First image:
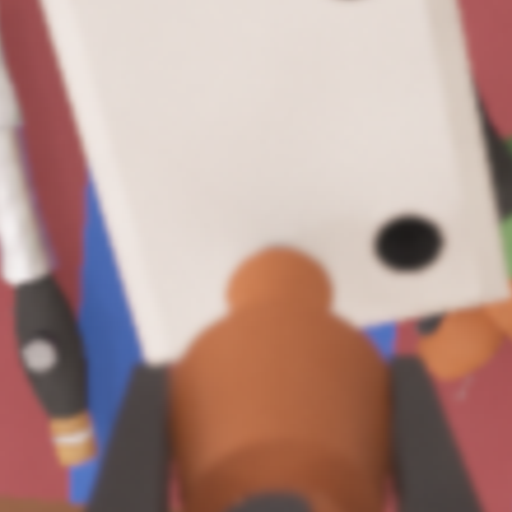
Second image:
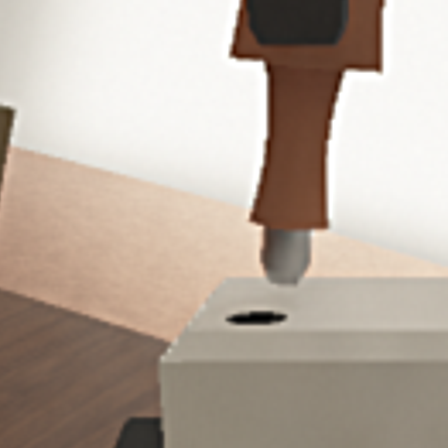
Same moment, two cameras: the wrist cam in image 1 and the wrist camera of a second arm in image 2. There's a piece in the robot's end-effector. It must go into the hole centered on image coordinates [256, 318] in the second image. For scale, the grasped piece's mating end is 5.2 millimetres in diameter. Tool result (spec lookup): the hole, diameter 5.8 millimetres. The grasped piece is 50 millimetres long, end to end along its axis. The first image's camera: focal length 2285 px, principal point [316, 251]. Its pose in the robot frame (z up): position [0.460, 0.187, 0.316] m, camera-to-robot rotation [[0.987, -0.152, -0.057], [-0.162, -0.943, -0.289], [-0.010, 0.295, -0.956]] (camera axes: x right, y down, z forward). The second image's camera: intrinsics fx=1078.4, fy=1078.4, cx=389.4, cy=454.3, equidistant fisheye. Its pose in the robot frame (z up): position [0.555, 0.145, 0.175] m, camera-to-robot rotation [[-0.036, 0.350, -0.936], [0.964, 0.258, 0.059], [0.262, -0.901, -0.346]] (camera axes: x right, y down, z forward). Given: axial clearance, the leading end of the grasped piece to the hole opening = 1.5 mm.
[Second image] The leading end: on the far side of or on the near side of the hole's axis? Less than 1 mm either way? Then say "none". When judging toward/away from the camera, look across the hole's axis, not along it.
far side
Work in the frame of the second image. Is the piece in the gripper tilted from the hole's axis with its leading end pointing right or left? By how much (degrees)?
7° left
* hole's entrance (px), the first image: [408, 244]
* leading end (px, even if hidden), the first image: [279, 260]
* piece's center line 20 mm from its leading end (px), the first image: [281, 387]
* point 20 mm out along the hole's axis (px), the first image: [428, 396]
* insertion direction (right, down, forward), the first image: [-0.03, -0.53, 0.85]
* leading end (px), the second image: [283, 282]
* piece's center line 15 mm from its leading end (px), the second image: [297, 135]
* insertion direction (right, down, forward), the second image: [0.00, 0.94, 0.35]
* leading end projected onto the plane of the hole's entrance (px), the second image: [283, 296]
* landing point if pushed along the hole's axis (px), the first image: [278, 250]
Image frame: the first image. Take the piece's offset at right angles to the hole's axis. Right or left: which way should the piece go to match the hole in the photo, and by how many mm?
Right, 10.0 mm
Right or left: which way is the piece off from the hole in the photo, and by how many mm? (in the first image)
Left, 10.0 mm
